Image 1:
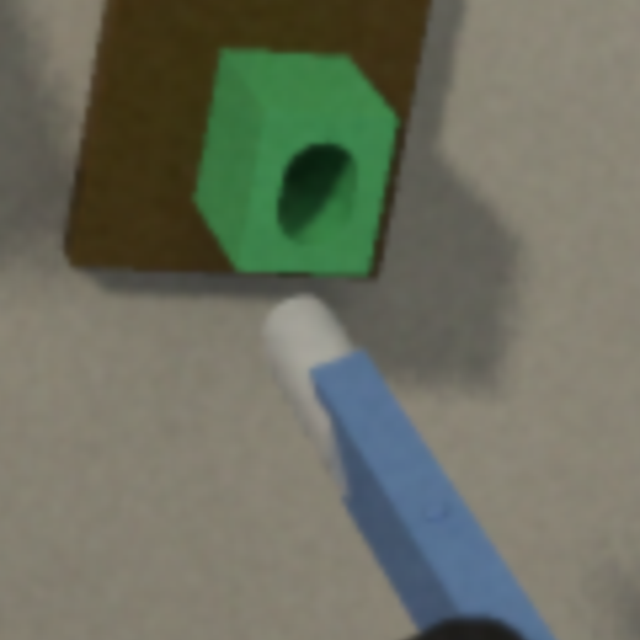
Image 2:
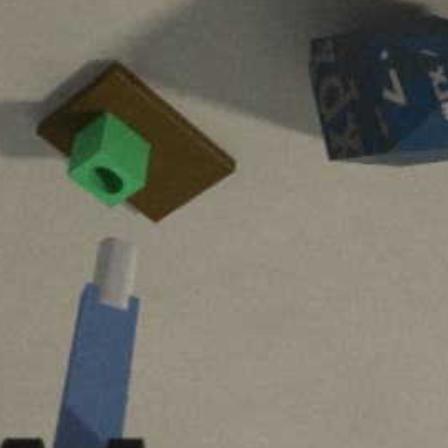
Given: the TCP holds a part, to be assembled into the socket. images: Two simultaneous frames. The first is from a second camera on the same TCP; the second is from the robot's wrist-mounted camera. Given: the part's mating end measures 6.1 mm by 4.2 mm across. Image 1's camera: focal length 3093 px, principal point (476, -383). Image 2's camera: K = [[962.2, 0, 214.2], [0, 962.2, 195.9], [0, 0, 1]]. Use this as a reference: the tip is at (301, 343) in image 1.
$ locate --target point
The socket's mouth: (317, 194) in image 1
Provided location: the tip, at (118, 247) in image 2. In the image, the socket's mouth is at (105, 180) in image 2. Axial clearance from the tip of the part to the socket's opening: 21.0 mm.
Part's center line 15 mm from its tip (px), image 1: (380, 470)

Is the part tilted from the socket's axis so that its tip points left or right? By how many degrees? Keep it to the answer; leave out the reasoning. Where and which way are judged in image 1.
0°

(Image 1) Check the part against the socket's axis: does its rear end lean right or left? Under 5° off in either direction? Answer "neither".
neither

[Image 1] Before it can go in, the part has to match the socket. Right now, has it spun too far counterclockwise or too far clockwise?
counterclockwise

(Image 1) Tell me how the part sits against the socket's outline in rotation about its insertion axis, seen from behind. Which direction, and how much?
Counterclockwise, 23 degrees
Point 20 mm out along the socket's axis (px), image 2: (90, 264)
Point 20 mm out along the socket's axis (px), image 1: (415, 332)

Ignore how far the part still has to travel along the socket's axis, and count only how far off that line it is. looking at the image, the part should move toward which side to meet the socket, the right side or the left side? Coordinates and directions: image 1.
the right side
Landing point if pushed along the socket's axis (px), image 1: (208, 195)
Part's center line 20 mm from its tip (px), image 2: (102, 350)
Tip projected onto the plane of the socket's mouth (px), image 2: (131, 159)
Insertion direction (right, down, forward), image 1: [-0.33, -0.22, 0.92]
